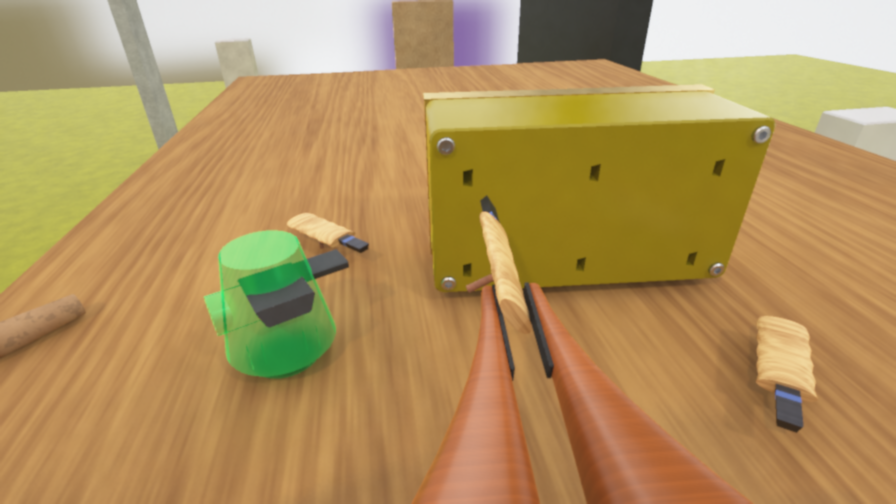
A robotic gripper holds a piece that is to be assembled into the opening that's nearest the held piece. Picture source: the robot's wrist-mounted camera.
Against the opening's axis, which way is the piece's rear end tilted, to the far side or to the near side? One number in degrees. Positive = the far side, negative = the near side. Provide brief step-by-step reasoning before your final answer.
Tip at (487, 203)
30 mm back along its center line: (503, 265)
If it were straight, that would be at (503, 253)
The difference has a component of 12.6 px to the far side
At about 3.22 px/mm, that's 12.6 / 3.22 = 3.9 mm
Its rear end leans asin(3.9 / 30) = 7° that way, so its tip points to the near side
=> 7

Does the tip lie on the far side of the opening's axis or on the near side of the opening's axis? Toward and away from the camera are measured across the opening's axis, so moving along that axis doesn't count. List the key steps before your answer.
Tip at (487, 203), opening at (467, 178)
Gap along the axis ≈ 20.7 mm
Pushed straight in, it lands at (479, 178)
Its miss has a component of 3.5 px to the far side
Scale that way ≈ 2.66 px/mm
Offset = 3.5 / 2.66 = 1.3 mm
=> far side

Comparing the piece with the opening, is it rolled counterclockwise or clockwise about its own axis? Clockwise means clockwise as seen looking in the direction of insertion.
counterclockwise

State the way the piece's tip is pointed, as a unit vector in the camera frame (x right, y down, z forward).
[-0.07, -0.62, 0.78]

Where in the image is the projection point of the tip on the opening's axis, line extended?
(474, 203)
